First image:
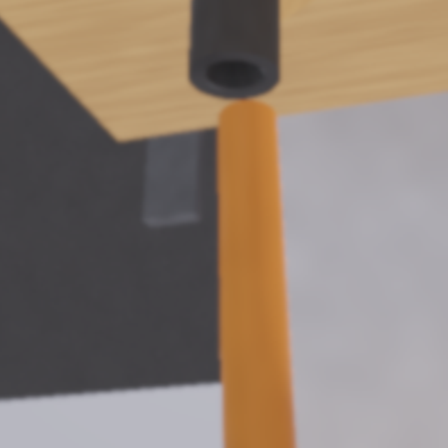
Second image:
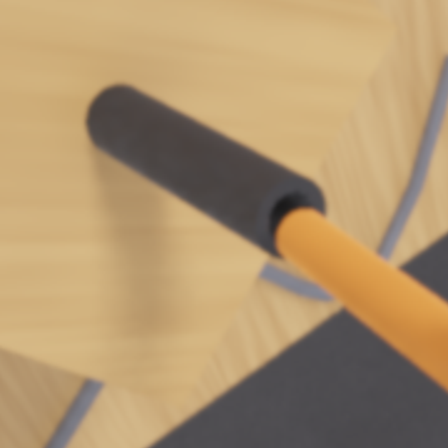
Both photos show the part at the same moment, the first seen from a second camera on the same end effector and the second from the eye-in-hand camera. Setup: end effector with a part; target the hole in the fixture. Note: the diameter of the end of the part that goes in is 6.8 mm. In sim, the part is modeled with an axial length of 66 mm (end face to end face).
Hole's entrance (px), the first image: (234, 77)
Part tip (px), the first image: (247, 118)
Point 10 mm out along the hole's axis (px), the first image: (232, 150)
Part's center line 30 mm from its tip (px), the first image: (256, 366)
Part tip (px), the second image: (302, 236)
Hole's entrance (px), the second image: (292, 218)
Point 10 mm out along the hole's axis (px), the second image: (338, 245)
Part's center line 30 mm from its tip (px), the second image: (434, 336)
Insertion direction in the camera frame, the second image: [-0.66, -0.43, 0.62]
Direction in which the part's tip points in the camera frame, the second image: [-0.53, -0.44, 0.72]
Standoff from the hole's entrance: 8 mm
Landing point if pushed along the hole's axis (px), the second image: (264, 214)
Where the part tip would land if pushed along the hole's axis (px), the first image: (248, 58)

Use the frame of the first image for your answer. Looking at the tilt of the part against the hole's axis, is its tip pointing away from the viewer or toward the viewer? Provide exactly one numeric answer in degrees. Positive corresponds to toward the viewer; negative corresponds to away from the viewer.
-9

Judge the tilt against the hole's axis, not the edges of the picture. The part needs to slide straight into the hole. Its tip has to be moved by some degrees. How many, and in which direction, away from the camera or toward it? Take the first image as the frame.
9 degrees, toward the camera.

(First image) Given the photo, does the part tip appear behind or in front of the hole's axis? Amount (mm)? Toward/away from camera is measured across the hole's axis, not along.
In front, 4 mm

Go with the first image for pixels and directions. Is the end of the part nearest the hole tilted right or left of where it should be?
left

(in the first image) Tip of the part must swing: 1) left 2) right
2

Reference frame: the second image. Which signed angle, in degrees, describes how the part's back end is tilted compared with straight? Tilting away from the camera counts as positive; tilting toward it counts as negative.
-9°
